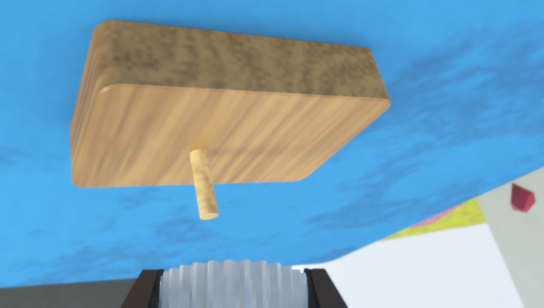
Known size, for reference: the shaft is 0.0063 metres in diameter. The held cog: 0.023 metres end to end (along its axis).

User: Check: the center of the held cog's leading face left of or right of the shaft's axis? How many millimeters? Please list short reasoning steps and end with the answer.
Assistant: Leading end at [233, 279], shaft at [209, 216]
Gap along the axis ≈ 23.6 mm
Pushed straight on, it lands at [220, 205]
Its miss has a component of 12.6 px right
Scale that way ≈ 3.03 px/mm
Offset = 12.6 / 3.03 = 4.2 mm
=> Right, 4.2 mm

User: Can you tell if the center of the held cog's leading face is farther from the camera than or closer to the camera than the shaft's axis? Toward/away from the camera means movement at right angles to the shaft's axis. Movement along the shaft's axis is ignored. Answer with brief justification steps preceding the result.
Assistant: Leading end at [233, 279], shaft at [209, 216]
Gap along the axis ≈ 23.6 mm
Pushed straight on, it lands at [220, 205]
Its miss has a component of 8.8 px closer to the camera
Scale that way ≈ 0.94 px/mm
Offset = 8.8 / 0.94 = 9.4 mm
=> Closer

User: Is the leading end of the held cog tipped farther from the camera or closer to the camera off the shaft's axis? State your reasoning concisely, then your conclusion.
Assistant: If it were straight, the held cog would be seen about 80° from end-on
It's seen about 77° from end-on
Its rear end leans 80 - 77 = 3° closer to the camera, so its leading end points farther from the camera
=> Farther
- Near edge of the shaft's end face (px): [208, 213]
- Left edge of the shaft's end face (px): [200, 218]
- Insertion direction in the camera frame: [-0.19, -0.86, 0.47]
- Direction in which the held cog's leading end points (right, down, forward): [-0.01, -0.85, 0.52]
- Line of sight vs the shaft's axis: 73°
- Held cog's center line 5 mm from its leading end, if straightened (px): [236, 296]
